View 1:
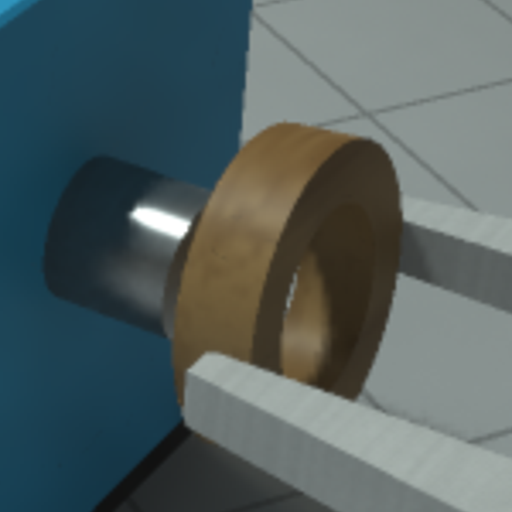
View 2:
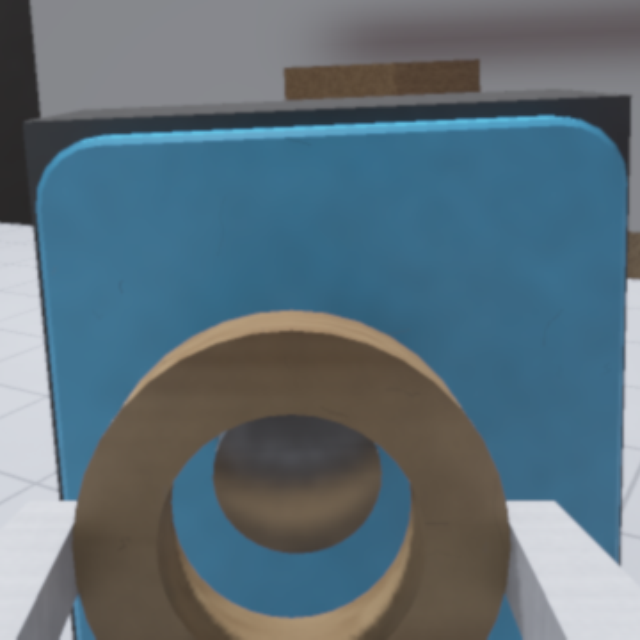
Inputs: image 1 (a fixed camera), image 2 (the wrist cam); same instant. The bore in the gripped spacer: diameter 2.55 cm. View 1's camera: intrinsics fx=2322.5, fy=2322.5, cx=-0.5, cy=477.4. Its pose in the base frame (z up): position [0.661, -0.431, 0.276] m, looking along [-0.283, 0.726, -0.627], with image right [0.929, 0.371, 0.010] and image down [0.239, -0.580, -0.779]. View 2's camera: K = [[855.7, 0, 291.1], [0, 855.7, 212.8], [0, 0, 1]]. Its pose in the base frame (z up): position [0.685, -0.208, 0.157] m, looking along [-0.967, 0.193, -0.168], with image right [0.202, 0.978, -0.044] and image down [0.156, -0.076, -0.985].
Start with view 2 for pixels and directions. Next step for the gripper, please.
Swing the gripped spacer's back end 6° away from the camera, pivoting on its leading end. Then slide it straight on.
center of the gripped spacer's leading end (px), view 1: (253, 284)
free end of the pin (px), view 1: (200, 269)
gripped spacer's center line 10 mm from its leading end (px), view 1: (325, 302)
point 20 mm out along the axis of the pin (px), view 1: (341, 319)
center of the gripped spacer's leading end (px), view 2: (291, 502)
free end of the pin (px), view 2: (297, 476)
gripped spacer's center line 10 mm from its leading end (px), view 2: (291, 544)
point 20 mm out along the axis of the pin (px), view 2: (298, 577)
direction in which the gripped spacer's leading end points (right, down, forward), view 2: [0.00, -0.06, 1.00]
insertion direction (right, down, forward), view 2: [0.00, -0.17, 0.99]
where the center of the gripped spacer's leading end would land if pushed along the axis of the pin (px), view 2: (291, 468)
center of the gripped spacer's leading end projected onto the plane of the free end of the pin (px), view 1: (198, 265)
